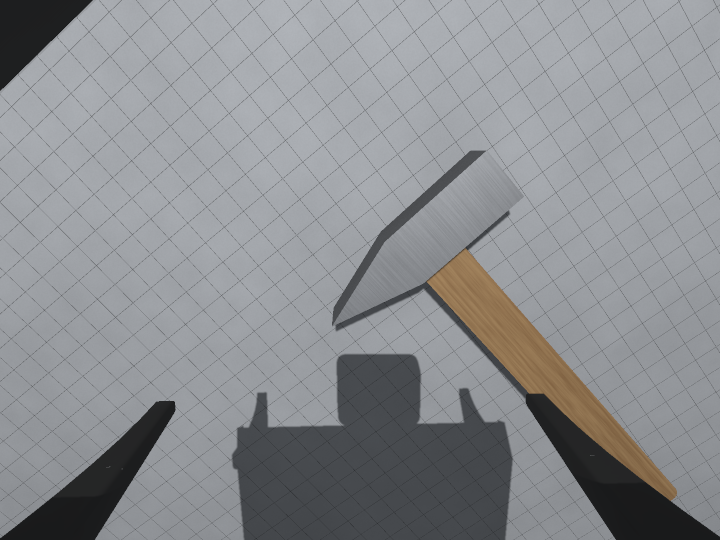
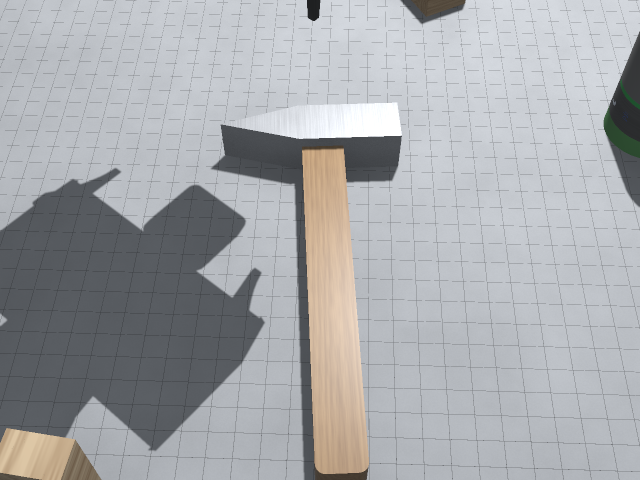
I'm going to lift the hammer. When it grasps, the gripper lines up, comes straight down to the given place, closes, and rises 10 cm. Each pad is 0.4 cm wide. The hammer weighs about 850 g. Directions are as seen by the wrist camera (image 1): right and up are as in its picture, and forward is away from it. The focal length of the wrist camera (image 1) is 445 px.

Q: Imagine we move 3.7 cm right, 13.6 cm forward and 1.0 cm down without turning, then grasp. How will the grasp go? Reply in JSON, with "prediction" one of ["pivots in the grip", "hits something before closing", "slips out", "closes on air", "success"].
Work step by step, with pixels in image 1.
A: Open fingertips: (329, 354) and (504, 351)
Their height above the table: 1.6 cm
Way in: a finger hits the hammer at (515, 354).
Answer: {"prediction": "hits something before closing"}
